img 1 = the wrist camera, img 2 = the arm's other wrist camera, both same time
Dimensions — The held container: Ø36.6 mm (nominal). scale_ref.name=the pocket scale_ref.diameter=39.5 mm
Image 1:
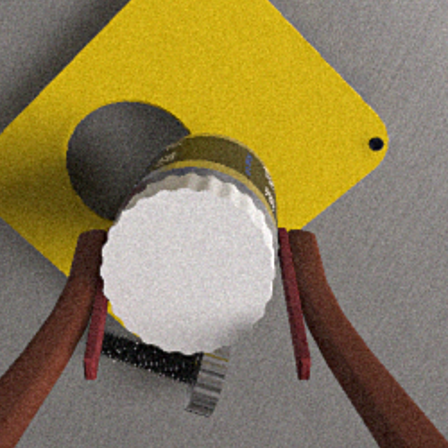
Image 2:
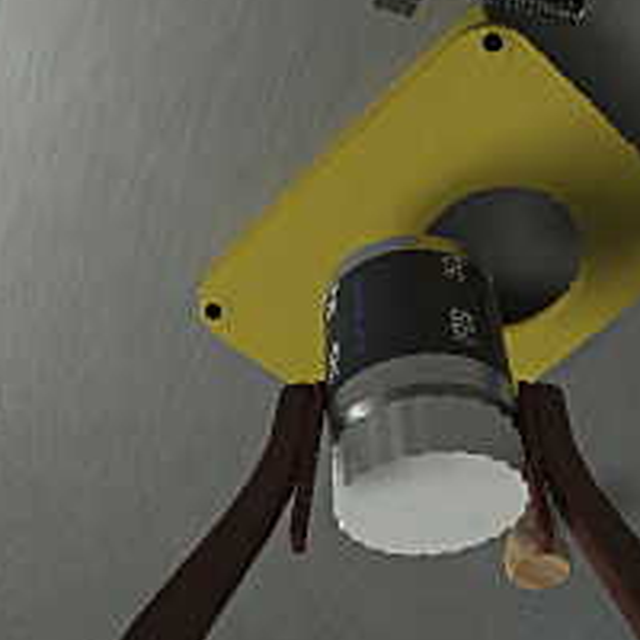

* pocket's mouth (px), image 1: [130, 167]
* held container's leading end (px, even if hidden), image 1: [208, 197]
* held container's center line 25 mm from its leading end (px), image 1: [199, 226]
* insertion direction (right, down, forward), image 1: [0.08, -0.33, 0.94]
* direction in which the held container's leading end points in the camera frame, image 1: [0.09, -0.18, 0.98]
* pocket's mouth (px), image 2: [503, 263]
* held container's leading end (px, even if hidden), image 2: [407, 292]
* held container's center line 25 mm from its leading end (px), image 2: [418, 380]
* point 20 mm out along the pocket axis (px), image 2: [517, 315]
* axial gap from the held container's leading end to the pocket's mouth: 13.3 mm
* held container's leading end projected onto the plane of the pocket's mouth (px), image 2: [403, 259]
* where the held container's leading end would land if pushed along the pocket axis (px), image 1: [211, 178]
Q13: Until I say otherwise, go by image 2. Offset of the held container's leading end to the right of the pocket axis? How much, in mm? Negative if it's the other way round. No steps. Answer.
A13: -22.3
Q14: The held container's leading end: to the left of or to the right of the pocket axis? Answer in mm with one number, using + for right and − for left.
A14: -22.3
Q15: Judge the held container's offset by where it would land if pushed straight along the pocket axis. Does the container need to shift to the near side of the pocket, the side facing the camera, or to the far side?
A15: far
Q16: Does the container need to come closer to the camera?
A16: No.
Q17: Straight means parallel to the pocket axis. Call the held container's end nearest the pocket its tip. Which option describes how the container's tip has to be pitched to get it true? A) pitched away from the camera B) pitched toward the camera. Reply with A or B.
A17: A
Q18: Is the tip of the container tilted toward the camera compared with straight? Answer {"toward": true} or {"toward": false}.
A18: {"toward": true}
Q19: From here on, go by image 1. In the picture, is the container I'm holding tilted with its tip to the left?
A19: No
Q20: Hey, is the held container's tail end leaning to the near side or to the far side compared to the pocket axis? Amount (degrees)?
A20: 8° to the near side
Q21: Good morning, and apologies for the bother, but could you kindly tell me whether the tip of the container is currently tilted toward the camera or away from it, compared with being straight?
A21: Away
